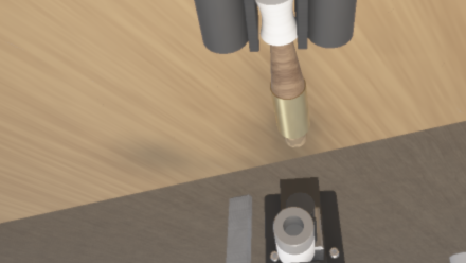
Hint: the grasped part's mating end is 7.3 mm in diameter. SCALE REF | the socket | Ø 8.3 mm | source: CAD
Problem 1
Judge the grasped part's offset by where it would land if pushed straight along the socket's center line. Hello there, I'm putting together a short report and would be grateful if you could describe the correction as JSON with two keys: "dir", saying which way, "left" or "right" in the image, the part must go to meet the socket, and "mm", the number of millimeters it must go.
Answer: {"dir": "left", "mm": 4}
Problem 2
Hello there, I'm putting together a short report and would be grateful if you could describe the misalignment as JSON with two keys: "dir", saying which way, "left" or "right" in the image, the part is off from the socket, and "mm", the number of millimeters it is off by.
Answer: {"dir": "right", "mm": 4}
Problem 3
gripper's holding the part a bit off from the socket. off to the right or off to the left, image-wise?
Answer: to the right
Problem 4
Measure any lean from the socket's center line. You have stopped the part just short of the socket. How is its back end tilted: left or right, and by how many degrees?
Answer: Left, 2.0°
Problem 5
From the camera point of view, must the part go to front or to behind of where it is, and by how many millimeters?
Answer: To front, 7 mm
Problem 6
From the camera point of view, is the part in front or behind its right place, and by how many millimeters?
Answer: Behind, 7 mm
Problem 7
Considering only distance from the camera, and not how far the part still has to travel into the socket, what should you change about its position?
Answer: Move it closer to the camera
